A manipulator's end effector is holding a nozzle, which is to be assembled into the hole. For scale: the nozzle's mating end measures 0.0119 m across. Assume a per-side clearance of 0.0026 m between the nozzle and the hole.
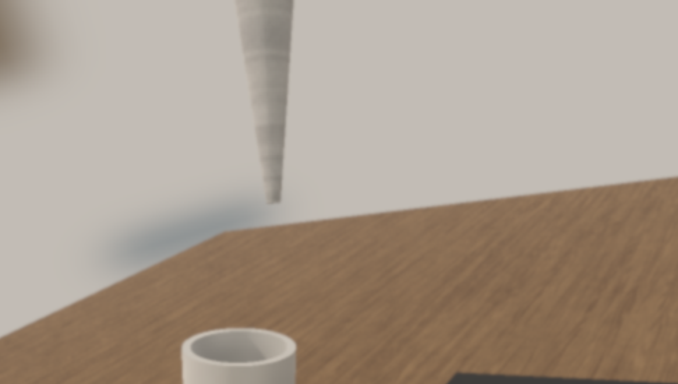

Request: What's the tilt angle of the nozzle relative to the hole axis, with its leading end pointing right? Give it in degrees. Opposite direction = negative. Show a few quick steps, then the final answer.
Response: Leading end at (273,203)
20 mm back along its center line: (267,77)
If it were straight, that would be at (274,75)
The difference has a component of 6.3 px left
At about 6.25 px/mm, that's 6.3 / 6.25 = 1.0 mm
Its rear end leans asin(1.0 / 20) = 3° that way, so its leading end points right
Answer: 3
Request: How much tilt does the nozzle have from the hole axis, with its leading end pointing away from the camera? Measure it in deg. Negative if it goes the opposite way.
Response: -9
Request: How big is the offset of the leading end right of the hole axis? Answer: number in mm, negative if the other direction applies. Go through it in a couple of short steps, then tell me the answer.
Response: Leading end at (273,203), hole at (239,345)
Gap along the axis ≈ 24.6 mm
Pushed straight in, it lands at (272,342)
Its miss has a component of 33.1 px right
Scale that way ≈ 5.65 px/mm
Offset = 33.1 / 5.65 = 5.9 mm
Answer: 5.9
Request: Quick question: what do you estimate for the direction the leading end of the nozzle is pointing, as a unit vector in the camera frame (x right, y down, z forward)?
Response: [0.04, 0.98, 0.17]
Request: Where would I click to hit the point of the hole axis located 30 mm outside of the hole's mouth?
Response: (237,170)
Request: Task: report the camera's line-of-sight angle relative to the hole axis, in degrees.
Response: 71
